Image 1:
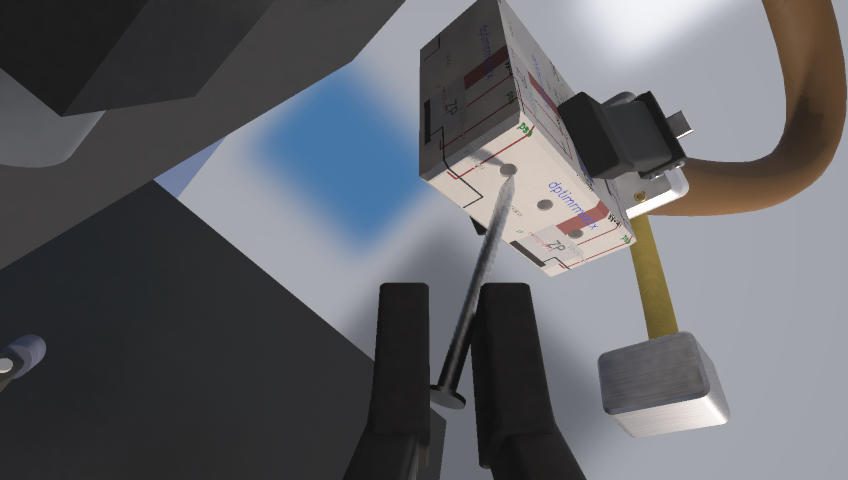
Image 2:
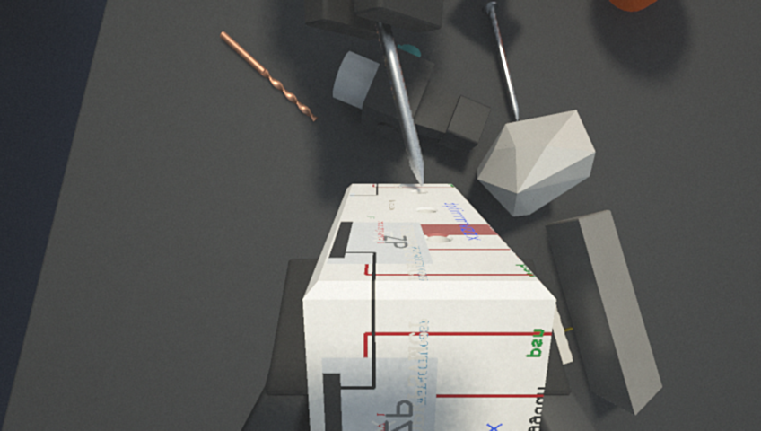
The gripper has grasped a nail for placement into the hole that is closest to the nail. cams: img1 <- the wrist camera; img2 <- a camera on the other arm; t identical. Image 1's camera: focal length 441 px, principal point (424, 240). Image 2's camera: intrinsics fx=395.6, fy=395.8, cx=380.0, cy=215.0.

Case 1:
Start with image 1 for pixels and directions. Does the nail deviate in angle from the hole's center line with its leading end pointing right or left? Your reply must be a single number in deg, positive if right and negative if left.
+18

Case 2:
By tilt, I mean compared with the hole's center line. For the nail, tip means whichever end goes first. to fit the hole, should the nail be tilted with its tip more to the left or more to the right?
left

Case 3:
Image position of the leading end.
(512, 174)

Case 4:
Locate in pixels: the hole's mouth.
(507, 170)

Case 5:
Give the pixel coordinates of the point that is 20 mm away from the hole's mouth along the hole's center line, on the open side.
(517, 228)

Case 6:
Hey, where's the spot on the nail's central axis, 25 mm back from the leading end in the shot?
(490, 246)

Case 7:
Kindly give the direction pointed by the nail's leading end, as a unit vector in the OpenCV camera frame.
[0.32, -0.76, 0.56]

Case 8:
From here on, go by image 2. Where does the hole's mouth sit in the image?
(418, 191)

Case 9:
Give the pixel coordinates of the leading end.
(422, 186)

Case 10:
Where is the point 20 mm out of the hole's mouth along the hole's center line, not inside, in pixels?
(420, 116)

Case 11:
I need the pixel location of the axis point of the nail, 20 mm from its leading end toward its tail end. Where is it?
(404, 113)

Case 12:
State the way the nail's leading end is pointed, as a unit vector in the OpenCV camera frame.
[0.24, 0.97, 0.05]

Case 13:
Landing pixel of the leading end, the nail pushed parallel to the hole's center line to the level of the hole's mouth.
(421, 192)

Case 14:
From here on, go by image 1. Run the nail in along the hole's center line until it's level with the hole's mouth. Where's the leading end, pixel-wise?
(511, 169)
